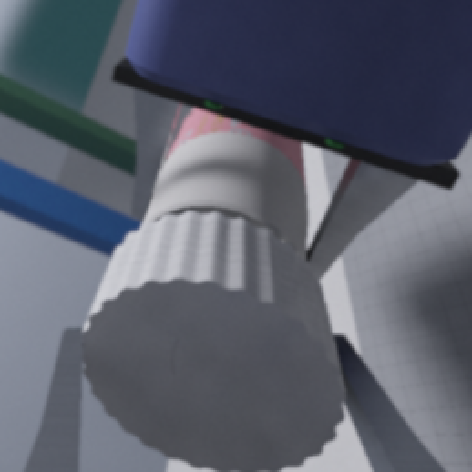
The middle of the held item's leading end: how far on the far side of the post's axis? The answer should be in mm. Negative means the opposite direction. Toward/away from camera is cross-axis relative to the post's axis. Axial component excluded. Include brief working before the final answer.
Leading end at (209, 303), post at (214, 277)
Gap along the axis ≈ 13.7 mm
Pushed straight on, it lands at (215, 271)
Its miss has a component of 6.6 px towards the camera
Scale that way ≈ 2.6 px/mm
Offset = 6.6 / 2.6 = 2.5 mm
Answer: -2.5
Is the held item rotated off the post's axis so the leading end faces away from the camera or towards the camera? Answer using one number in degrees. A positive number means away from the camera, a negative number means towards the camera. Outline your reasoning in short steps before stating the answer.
If it were straight, the held item would be seen about 43° from end-on
It's seen about 43° from end-on
Its rear end leans 43 - 43 = 0°
Answer: 0
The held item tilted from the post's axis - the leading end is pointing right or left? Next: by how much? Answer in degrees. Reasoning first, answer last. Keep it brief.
Leading end at (209, 303)
20 mm back along its center line: (204, 363)
If it were straight, that would be at (198, 361)
The difference has a component of 5.6 px right
At about 4.37 px/mm, that's 5.6 / 4.37 = 1.3 mm
Its rear end leans asin(1.3 / 20) = 4° that way, so its leading end points left
Answer: Left, 4°
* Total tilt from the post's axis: 4°
